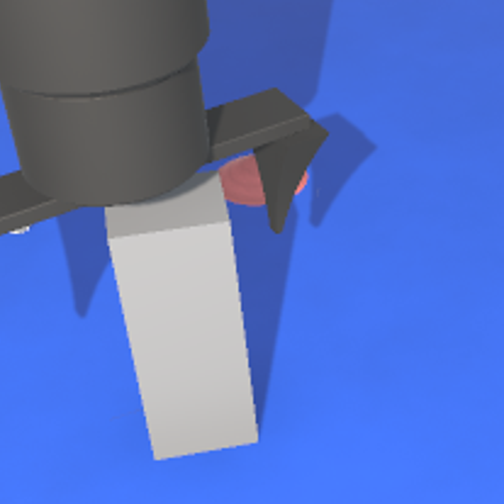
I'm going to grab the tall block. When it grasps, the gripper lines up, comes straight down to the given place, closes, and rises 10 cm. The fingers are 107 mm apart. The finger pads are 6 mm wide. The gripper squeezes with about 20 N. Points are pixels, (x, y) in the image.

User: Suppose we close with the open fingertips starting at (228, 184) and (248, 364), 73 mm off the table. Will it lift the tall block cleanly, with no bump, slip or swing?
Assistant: Yes
